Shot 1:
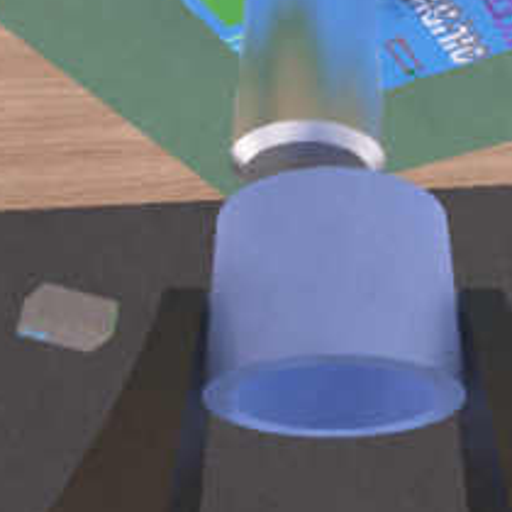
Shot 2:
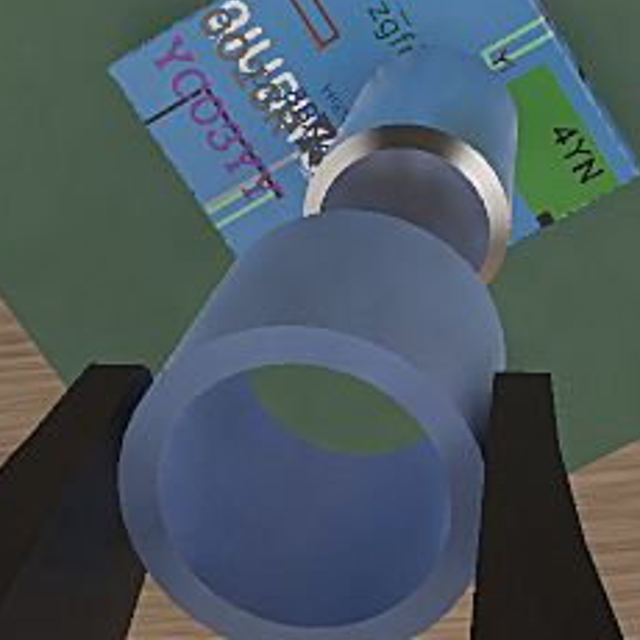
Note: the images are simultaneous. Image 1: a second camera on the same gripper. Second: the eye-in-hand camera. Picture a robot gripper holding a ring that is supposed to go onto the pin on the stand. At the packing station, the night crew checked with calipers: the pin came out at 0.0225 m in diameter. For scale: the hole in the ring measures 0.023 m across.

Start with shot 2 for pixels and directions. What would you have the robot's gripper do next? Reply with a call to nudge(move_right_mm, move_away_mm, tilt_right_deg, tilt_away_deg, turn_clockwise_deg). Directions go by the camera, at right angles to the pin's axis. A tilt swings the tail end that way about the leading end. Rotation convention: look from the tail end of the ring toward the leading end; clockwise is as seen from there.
nudge(1.0, -7.8, 1, 0, 0)
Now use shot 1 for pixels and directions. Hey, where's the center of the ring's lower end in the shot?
[331, 224]
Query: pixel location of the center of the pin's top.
[307, 176]
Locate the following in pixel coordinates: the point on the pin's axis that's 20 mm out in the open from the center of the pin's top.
[304, 315]
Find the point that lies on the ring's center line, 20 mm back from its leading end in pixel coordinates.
[333, 390]
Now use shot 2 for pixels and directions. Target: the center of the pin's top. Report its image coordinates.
[403, 230]
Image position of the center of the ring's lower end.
[355, 349]
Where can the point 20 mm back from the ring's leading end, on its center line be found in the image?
[305, 490]
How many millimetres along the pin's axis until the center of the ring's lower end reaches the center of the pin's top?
11.1 mm
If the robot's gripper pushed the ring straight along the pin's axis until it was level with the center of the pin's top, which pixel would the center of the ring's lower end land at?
[374, 292]
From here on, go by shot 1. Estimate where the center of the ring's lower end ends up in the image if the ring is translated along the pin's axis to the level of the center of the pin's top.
[331, 149]
